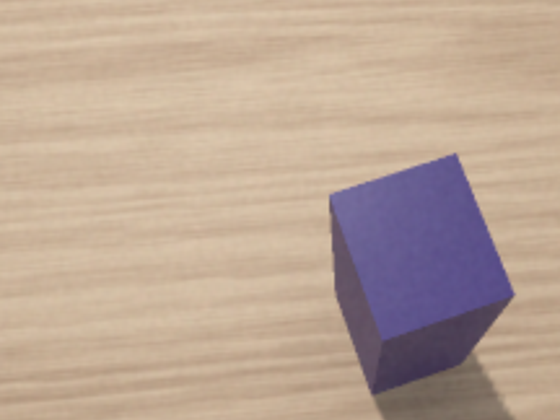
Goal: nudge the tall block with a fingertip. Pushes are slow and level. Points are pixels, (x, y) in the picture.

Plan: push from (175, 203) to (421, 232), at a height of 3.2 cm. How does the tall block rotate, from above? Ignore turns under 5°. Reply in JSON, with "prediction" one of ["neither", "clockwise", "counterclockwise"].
{"prediction": "clockwise"}

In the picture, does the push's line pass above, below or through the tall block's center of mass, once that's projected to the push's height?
Above it

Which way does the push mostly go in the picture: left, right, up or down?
right
